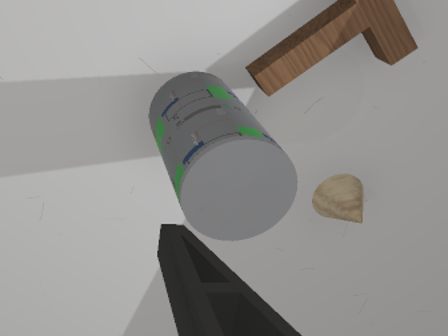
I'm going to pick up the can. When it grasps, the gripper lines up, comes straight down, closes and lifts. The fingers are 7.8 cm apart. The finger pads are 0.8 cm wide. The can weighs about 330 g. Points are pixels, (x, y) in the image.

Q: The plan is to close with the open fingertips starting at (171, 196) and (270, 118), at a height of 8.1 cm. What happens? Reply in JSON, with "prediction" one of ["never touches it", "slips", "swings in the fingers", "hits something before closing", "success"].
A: {"prediction": "success"}
